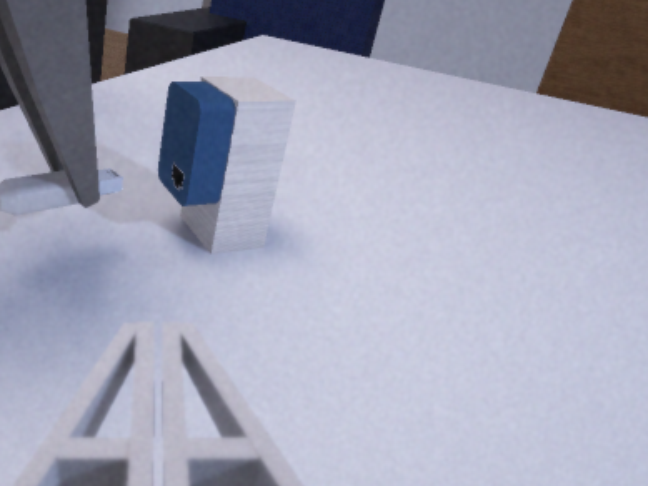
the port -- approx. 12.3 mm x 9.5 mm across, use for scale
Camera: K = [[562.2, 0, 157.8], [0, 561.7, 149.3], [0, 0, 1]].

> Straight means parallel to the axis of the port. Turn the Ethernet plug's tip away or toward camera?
toward

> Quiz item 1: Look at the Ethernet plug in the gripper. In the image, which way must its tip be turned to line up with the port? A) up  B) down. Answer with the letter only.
B

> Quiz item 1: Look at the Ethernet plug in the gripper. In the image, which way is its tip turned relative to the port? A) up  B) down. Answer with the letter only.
A

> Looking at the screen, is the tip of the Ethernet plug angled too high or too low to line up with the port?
Too high
